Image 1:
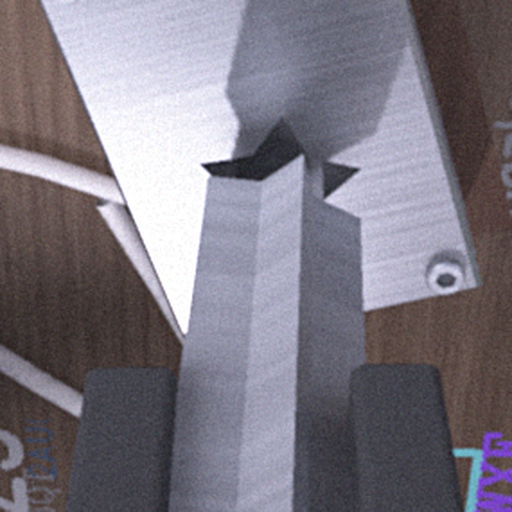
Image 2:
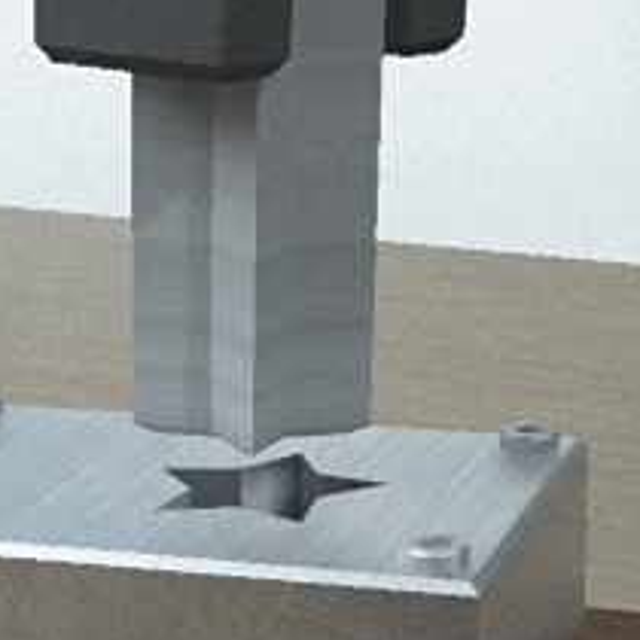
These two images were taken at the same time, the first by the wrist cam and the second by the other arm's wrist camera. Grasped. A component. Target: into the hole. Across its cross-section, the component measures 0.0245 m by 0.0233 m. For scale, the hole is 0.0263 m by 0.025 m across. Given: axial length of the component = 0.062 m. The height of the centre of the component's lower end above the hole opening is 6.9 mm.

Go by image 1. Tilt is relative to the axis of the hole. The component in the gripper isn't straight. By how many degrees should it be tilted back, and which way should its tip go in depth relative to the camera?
4°, tip away from the camera

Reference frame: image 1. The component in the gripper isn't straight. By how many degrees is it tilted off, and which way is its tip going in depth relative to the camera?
4°, tip toward the camera

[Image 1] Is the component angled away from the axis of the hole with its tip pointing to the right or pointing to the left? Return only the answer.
Right

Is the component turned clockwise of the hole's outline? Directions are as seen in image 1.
Yes.

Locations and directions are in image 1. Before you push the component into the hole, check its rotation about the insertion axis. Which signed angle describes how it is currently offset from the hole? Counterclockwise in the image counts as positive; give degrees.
-16°

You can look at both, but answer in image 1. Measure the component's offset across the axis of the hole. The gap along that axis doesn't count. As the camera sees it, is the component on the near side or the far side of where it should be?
the near side
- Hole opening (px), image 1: x=279, y=187
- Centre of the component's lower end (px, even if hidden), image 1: x=277, y=210
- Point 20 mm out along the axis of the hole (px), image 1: x=278, y=271
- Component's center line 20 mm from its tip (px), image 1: x=271, y=308
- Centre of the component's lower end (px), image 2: x=250, y=423
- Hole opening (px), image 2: x=260, y=486
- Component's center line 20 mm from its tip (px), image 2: x=253, y=238
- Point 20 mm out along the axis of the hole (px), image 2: x=255, y=302
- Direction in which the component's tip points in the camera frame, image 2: [0.00, 0.93, 0.37]
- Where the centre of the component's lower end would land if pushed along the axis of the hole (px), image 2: x=252, y=486
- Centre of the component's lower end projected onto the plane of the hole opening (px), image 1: x=277, y=183

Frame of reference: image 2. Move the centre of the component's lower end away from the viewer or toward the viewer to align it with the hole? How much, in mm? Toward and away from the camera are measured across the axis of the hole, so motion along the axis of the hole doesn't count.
0.3 mm toward
